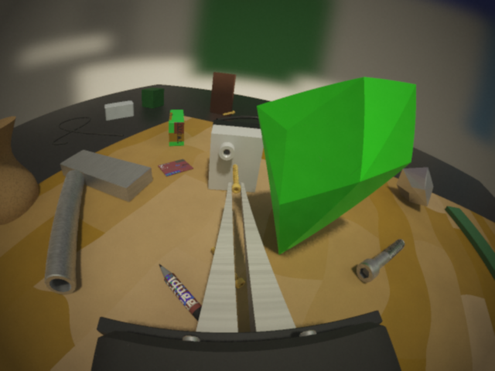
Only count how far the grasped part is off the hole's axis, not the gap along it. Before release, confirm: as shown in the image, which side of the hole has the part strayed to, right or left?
Right

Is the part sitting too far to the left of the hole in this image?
No

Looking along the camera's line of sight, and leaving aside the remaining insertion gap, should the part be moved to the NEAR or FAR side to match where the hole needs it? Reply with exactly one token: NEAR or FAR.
NEAR
